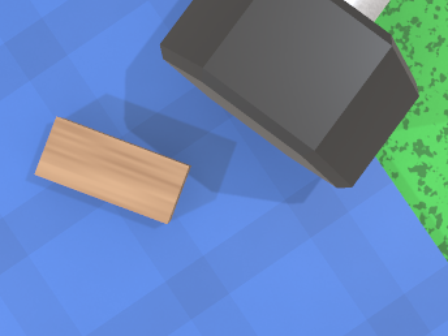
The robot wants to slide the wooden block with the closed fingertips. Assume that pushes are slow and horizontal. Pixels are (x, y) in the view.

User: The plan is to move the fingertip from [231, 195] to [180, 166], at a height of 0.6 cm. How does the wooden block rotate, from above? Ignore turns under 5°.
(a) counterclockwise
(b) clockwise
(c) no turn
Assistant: a

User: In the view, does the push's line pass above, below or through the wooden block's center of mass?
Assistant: Above it

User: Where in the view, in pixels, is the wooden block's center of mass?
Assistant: [114, 169]

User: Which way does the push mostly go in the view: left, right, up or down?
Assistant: left
